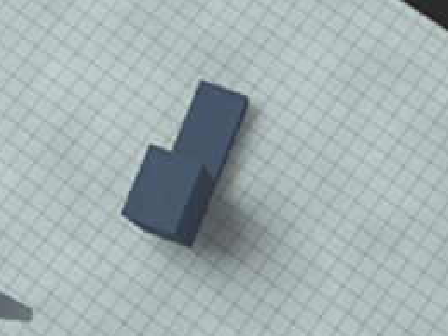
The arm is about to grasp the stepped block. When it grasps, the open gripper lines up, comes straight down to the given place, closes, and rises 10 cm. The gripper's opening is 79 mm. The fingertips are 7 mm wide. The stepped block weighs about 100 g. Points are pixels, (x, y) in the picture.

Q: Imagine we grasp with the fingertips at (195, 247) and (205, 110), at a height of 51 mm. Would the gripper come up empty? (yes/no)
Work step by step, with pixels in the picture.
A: Way in: clear.
The fingers overlap it by 13 mm from their tips.
They meet a corner or a slope.
That's too steep for friction to hold.
Answer: yes
